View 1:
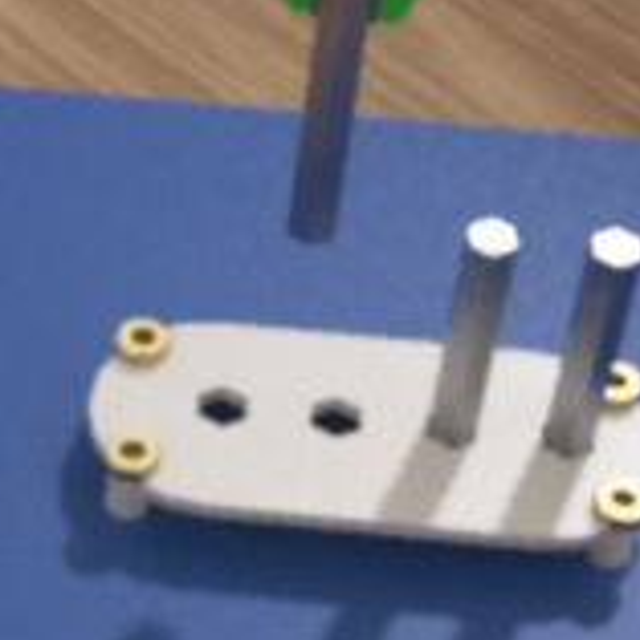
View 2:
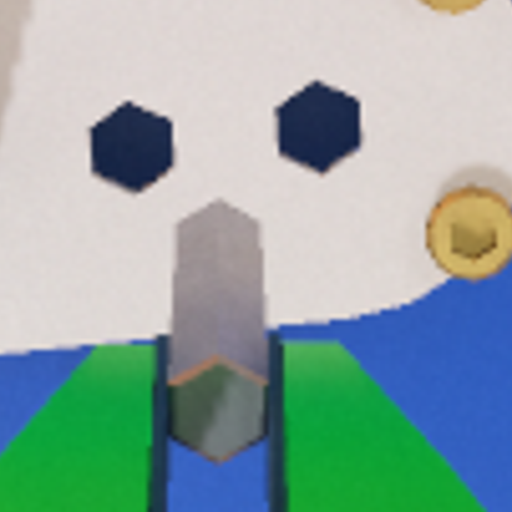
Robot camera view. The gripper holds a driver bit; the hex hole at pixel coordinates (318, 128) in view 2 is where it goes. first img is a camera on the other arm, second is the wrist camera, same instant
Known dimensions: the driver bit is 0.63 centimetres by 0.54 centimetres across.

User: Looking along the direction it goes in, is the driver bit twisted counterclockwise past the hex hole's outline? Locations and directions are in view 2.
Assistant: No.

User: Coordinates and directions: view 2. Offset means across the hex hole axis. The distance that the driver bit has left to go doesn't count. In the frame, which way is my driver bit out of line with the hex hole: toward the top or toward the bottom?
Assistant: bottom

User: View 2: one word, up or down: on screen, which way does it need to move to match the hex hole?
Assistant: up

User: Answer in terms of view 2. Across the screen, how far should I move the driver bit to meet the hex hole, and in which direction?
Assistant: 7 mm to the right

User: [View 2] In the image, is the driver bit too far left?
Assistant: Yes

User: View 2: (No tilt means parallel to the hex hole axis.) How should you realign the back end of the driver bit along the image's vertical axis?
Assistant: Tilt it up
